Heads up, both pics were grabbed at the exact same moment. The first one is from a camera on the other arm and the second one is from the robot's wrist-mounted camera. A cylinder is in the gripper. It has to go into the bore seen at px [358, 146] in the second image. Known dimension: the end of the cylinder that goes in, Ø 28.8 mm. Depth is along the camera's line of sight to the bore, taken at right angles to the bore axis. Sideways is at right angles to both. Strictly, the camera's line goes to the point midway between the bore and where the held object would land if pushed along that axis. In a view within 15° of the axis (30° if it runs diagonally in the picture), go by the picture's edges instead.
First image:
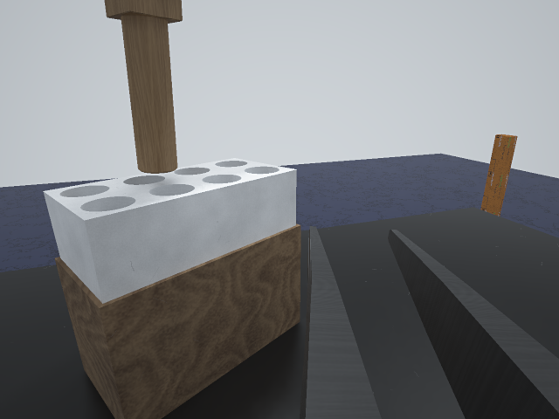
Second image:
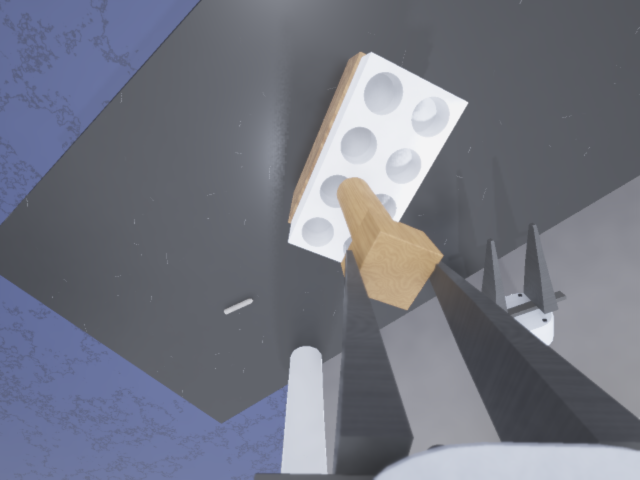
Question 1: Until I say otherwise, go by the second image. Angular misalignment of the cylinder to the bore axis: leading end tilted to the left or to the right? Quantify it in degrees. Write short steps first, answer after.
Leading end at [353, 193]
50 mm back along its center line: [364, 214]
If it were straight, that would be at [360, 214]
The difference has a component of 3.4 px to the right
At about 1.41 px/mm, that's 3.4 / 1.41 = 2.4 mm
Its tail end leans asin(2.4 / 50) = 3° that way, so its leading end points to the left
Answer: left, 3°
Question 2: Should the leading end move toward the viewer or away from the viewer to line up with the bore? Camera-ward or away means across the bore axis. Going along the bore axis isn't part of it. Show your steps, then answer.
The second image: leading end at [353, 193], bore at [358, 146]
The first image: leading end at [158, 169], bore at [192, 171]
Let g be the gap along the axis, d the offset away from the second image's camera, and s the offset to the right in the second image
s ≈ -20.5 mm
In the second image it looks 28.9 mm out along the axis: 0.21 g + 0.96 d + 0.17 s = 28.9
In the first image it looks 2.8 mm out along the axis: 0.98 g - 0.2 d - 0.03 s = 2.8
Solving: g = 8.7 mm, d = 31.8 mm
Answer: toward
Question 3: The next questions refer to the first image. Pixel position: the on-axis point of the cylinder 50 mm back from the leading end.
[152, 100]
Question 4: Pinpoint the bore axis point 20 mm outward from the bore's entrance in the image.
[189, 147]
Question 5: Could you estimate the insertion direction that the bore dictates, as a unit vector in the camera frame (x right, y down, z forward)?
[0.01, 0.94, 0.34]
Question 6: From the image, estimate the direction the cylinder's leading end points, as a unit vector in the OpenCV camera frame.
[-0.04, 0.93, 0.35]
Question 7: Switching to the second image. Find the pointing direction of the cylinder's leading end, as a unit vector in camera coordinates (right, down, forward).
[-0.07, -0.44, 0.90]
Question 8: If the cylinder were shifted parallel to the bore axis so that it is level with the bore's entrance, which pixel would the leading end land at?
[352, 189]
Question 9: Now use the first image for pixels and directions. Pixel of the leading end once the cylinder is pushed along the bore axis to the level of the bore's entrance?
[159, 180]
